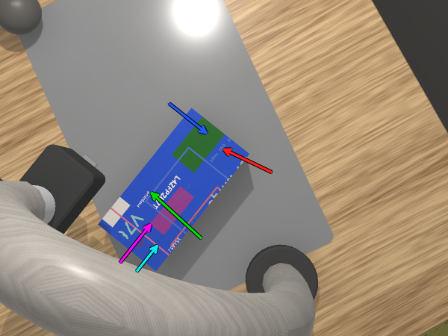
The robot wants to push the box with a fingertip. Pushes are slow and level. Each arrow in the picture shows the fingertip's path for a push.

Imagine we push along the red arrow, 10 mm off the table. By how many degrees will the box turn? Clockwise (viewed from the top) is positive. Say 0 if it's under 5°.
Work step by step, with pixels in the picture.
The push goes from (271, 172) to (224, 149).
In the picture, it goes mostly left.
The center of mass is at (175, 188).
The push's line passes above the center of mass.
Pushing left, above the center of mass, turns it counterclockwise.
Answer: -17
